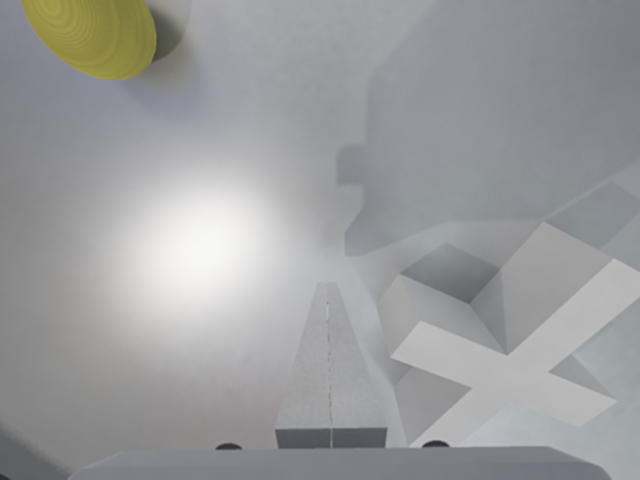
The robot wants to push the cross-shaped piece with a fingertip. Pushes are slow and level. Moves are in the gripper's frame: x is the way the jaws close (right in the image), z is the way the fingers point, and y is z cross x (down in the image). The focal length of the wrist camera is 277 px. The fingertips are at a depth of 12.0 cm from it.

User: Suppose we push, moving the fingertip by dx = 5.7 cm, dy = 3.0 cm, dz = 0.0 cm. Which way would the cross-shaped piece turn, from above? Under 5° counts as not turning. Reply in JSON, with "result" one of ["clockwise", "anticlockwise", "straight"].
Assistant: {"result": "straight"}
